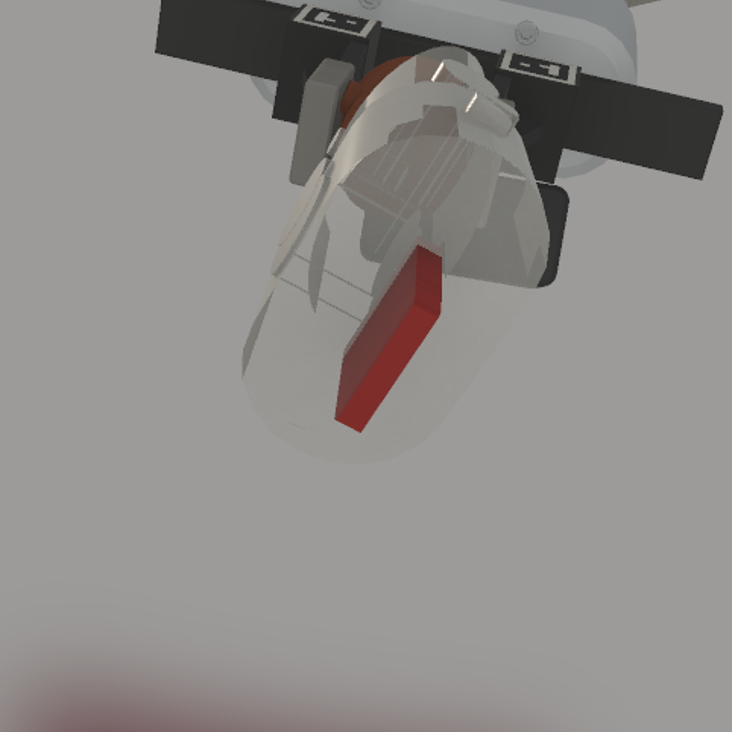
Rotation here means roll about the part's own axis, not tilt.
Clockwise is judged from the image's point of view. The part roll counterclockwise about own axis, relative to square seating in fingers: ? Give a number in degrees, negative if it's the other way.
-19

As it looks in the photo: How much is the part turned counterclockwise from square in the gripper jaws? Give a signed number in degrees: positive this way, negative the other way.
-19

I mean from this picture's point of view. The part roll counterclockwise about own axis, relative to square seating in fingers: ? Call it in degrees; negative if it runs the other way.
-19
